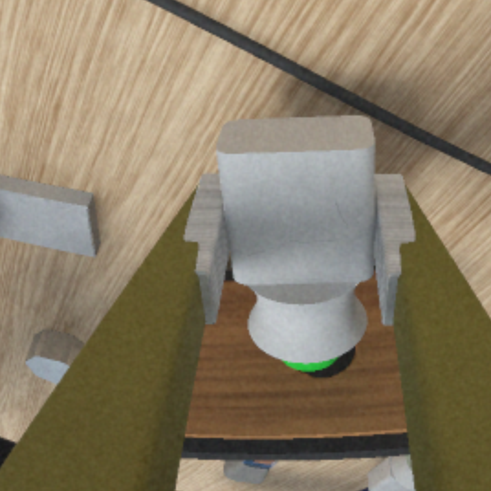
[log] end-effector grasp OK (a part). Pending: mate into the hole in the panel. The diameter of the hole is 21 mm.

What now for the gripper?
Swing the part's tail end 10° to the left and 12° toward the viewer, pivoting on its tip. Move the part 4.1 mm to the right and 4.6 mm away from the viewer. Then slide it straight in.
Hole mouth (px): [323, 348]
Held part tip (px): [309, 347]
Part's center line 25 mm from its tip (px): [305, 288]
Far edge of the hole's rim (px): [314, 323]
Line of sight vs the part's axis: 43°
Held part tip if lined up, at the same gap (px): [318, 332]
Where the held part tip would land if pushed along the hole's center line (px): [315, 363]
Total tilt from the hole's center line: 15°
